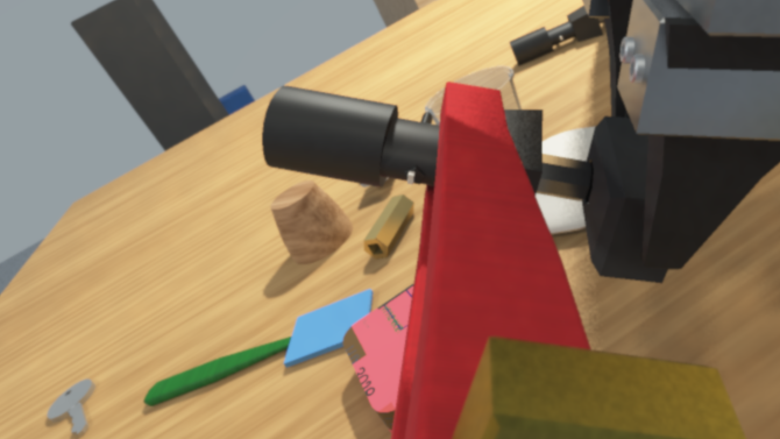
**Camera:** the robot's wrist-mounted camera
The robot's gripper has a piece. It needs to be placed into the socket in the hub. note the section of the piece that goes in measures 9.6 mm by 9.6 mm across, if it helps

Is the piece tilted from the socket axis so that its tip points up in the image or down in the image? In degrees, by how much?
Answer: down, 5 deg

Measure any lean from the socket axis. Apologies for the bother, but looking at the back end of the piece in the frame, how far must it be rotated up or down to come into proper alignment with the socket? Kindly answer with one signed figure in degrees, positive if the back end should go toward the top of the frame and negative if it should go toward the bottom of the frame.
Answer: -5°

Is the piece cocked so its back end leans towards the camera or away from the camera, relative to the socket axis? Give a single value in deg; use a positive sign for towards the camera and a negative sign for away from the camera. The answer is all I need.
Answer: 0
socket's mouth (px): [587, 182]
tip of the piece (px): [585, 181]
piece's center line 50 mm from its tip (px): [389, 146]
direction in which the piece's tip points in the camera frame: [0.98, 0.18, -0.07]

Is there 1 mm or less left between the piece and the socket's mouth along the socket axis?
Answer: yes
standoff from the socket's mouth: 0.5 mm
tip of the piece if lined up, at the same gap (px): [585, 181]
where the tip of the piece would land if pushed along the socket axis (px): [587, 182]
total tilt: 5 deg
